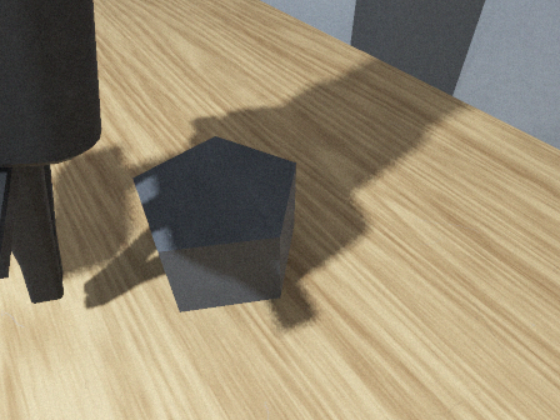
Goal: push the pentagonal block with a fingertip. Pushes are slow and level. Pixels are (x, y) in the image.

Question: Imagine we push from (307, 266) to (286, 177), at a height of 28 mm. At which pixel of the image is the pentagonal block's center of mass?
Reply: (223, 221)

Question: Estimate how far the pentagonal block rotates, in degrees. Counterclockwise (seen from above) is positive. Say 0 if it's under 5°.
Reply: 15
